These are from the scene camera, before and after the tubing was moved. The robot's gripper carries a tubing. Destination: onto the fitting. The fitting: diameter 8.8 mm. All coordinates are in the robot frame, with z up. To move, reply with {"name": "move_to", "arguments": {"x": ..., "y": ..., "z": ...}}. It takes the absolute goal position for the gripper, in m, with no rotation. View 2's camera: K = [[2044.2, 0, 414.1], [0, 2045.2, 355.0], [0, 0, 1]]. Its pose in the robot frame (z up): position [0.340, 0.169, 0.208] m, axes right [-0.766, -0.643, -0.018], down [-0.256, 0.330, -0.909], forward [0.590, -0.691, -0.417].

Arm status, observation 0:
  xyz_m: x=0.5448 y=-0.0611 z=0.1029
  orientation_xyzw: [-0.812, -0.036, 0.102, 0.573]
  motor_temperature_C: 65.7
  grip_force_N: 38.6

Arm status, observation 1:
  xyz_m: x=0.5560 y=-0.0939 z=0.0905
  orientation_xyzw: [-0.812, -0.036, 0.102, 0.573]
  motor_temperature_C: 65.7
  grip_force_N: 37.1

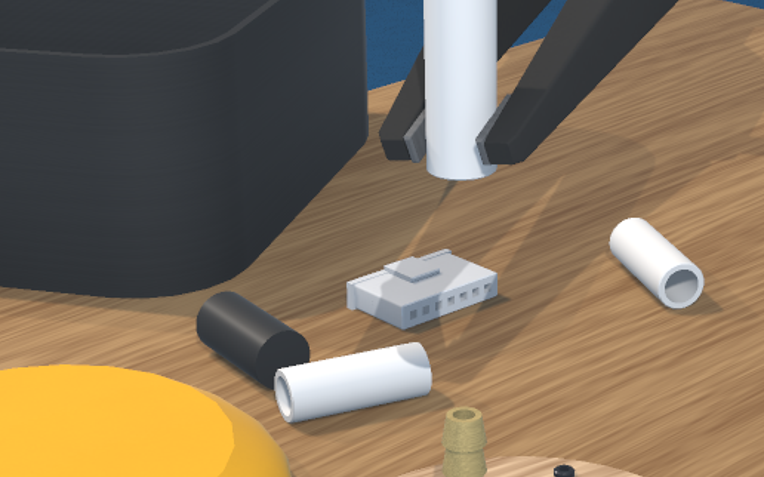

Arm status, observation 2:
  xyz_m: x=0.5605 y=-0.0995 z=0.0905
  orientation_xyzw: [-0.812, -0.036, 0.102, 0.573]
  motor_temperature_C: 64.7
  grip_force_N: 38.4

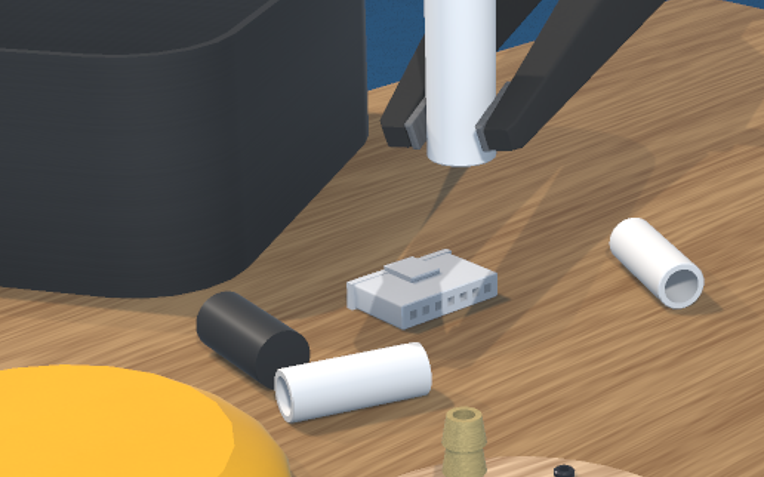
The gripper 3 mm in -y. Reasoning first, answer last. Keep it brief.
Now at x=0.5605 y=-0.0995 z=0.0905
Move by x=0.0000 y=-0.0030 z=0.0000
x: 0.5605 + 0.0000 = 0.5605
y: -0.0995 - 0.0030 = -0.1025
z: 0.0905 + 0.0000 = 0.0905
Answer: {"name": "move_to", "arguments": {"x": 0.5605, "y": -0.1025, "z": 0.0905}}
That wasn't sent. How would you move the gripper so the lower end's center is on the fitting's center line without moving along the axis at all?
{"name": "move_to", "arguments": {"x": 0.5605, "y": -0.0995, "z": 0.0905}}
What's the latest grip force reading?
38.4 N
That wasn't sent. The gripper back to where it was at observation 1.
{"name": "move_to", "arguments": {"x": 0.5560, "y": -0.0939, "z": 0.0905}}
